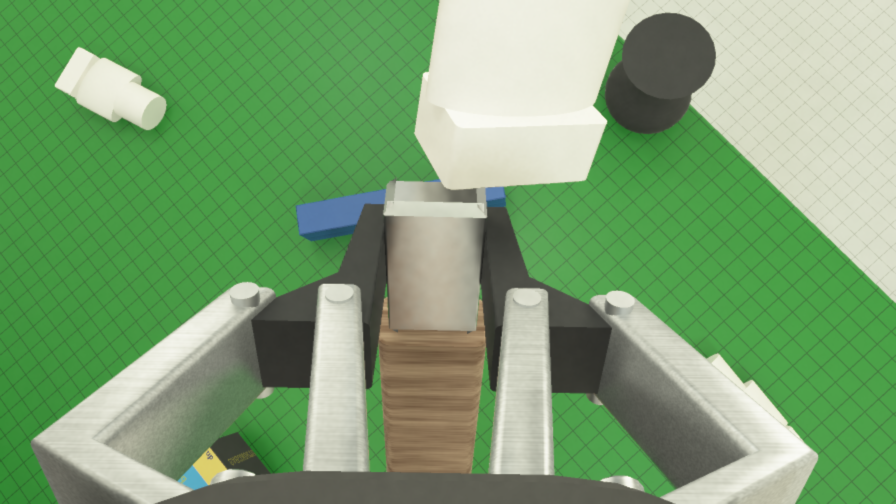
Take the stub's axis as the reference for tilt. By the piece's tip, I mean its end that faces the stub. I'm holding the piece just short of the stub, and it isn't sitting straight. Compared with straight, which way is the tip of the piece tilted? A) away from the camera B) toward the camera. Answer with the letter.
B
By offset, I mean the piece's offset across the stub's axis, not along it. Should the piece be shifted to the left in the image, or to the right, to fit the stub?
It should be shifted to the left.
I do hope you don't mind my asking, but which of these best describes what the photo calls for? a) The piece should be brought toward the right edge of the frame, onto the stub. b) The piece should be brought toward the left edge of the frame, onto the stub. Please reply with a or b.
b
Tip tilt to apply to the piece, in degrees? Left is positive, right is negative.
-7°
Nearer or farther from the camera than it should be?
farther
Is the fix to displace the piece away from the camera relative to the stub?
No
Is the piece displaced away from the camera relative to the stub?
Yes
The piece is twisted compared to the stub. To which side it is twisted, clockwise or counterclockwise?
Counterclockwise
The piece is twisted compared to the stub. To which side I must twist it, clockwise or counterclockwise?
Clockwise
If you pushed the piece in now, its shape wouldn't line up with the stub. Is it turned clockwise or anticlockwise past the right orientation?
It's turned anticlockwise past it.
